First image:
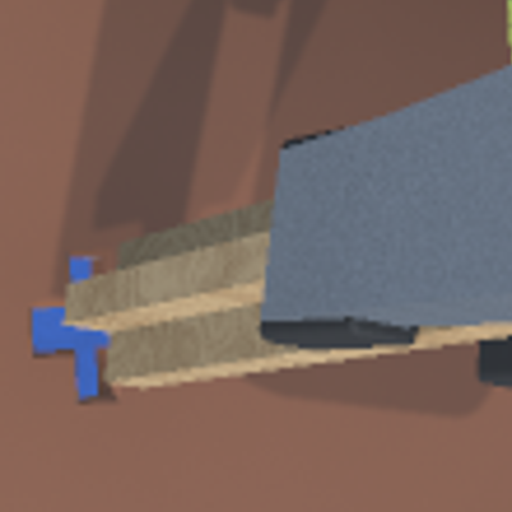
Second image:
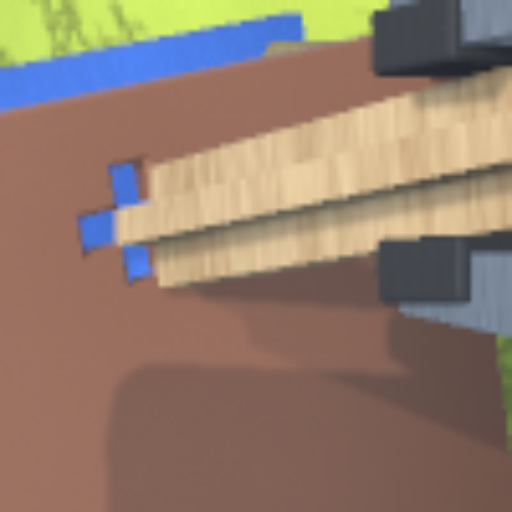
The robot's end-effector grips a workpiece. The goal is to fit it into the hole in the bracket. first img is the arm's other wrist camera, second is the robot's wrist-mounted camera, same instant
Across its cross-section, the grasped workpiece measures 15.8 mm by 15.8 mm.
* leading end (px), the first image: (131, 315)
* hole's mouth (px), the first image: (95, 326)
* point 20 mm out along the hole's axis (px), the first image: (203, 318)
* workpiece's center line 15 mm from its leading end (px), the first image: (189, 302)
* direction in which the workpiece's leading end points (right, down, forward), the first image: [-0.51, 0.08, 0.85]
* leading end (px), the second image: (169, 227)
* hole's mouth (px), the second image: (138, 223)
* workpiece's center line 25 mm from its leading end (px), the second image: (271, 204)
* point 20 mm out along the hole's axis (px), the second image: (214, 238)
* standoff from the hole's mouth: 7 mm
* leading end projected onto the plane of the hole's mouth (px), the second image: (144, 222)
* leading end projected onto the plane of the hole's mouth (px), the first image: (95, 318)
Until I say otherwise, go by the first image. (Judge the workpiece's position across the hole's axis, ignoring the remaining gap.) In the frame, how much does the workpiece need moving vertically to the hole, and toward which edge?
1 mm, toward the bottom edge
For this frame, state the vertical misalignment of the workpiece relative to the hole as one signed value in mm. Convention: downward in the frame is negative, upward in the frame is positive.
+1 mm
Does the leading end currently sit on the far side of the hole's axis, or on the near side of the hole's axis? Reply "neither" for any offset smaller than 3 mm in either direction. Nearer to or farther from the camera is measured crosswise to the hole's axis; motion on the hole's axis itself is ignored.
neither
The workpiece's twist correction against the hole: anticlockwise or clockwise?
The twist correction is anticlockwise.
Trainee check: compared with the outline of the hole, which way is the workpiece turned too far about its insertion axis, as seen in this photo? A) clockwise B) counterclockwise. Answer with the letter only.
A
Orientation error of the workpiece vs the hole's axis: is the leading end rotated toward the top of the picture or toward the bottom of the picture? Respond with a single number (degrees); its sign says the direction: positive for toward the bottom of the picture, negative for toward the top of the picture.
3
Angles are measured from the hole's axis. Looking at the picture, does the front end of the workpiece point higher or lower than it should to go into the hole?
lower
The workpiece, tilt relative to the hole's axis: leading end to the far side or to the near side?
far side
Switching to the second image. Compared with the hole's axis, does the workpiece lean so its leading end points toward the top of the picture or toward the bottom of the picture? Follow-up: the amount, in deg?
12° down
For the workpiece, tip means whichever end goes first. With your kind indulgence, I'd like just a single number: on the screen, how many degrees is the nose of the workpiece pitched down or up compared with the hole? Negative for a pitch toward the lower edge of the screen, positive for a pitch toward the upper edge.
-12°
